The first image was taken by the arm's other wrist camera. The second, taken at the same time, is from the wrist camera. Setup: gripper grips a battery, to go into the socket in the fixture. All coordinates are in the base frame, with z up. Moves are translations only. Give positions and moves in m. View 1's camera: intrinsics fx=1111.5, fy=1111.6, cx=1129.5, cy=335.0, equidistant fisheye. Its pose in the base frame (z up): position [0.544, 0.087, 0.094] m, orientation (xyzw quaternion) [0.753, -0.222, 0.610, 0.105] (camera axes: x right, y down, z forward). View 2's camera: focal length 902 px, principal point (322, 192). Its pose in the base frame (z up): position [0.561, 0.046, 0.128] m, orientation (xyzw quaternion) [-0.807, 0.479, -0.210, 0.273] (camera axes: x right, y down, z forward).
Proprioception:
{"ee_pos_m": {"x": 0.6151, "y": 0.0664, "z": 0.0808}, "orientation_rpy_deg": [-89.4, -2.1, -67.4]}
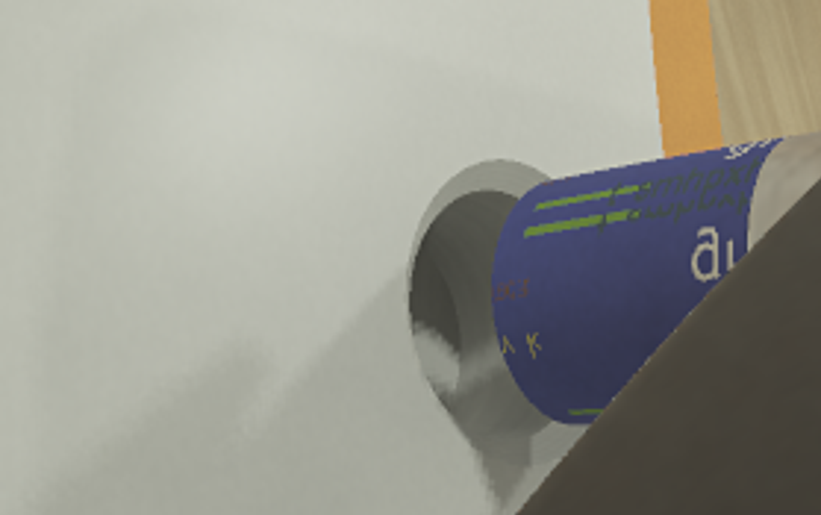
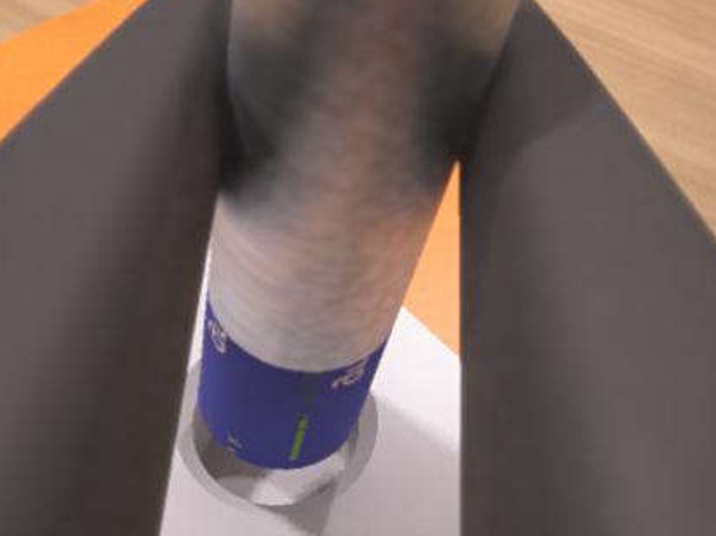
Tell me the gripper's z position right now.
0.0808 m

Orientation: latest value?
[-89.4, -2.1, -67.4]

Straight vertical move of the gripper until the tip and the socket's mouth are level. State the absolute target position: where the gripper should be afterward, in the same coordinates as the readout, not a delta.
{"x": 0.6151, "y": 0.0664, "z": 0.0757}

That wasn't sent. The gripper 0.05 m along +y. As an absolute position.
{"x": 0.6151, "y": 0.1164, "z": 0.0808}
